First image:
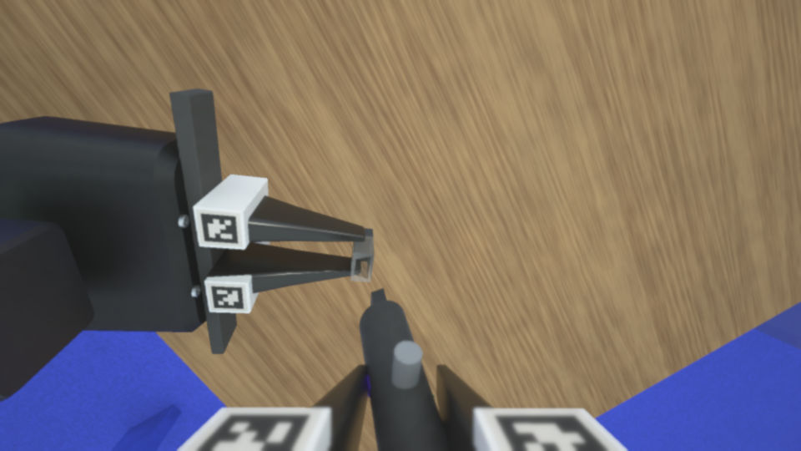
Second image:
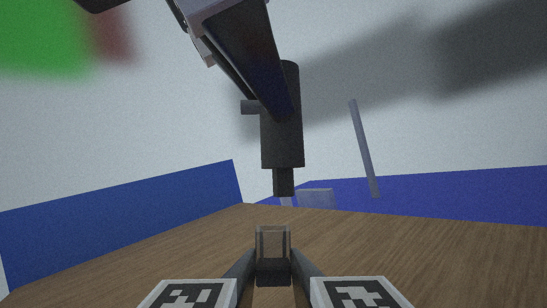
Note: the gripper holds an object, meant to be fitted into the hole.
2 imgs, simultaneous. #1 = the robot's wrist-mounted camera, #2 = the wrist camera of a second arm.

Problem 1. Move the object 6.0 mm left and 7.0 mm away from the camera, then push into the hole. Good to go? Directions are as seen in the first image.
No. That move goes the wrong way. Tilt the object's back end 7° left, pivoting on its leading end. Twist it 5° clockwise, as seen from its back end. Move the object 6.0 mm left and 7.0 mm toward the camera. Then slide it straight in.
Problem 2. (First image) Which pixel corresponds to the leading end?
(376, 298)
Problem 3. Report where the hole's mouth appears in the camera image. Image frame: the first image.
(362, 267)
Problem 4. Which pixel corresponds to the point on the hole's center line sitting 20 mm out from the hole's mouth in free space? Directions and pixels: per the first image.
(361, 297)
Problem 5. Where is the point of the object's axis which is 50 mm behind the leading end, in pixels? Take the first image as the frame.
(404, 413)
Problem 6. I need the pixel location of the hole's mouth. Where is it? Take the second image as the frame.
(272, 227)
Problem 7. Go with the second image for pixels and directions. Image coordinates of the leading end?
(284, 196)
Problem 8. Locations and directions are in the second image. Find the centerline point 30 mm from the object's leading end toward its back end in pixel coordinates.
(281, 137)
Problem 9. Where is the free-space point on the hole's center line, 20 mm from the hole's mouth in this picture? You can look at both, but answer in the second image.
(272, 184)
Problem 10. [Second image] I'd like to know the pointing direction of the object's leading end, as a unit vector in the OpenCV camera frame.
[0.04, 0.99, -0.13]
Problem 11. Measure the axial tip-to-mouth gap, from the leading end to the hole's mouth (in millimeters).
12.9 mm
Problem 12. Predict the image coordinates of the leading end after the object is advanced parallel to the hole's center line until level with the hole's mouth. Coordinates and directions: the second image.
(285, 222)
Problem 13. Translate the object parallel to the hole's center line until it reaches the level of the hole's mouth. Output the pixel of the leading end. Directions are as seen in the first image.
(375, 279)
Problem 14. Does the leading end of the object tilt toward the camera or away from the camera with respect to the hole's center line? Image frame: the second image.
toward
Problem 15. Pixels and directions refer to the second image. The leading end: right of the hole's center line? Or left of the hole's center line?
right
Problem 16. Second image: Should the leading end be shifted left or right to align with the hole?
left
